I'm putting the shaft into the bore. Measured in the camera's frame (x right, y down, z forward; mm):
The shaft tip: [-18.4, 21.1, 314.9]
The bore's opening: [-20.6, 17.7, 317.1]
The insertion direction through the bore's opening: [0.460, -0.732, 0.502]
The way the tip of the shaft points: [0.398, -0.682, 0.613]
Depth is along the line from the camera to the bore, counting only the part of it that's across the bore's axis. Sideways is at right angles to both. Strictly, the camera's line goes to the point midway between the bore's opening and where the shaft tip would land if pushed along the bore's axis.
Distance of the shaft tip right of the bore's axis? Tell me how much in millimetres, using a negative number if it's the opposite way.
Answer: 3.7

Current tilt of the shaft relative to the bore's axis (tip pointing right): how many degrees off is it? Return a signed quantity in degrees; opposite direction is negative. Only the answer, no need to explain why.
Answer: -1

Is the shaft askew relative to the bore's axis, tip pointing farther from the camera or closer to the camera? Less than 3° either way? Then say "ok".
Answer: farther
